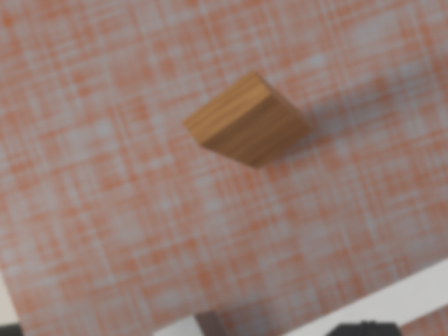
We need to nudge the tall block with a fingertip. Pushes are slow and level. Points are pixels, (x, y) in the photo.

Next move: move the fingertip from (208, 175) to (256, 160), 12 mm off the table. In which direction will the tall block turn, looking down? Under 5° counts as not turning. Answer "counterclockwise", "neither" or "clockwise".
counterclockwise
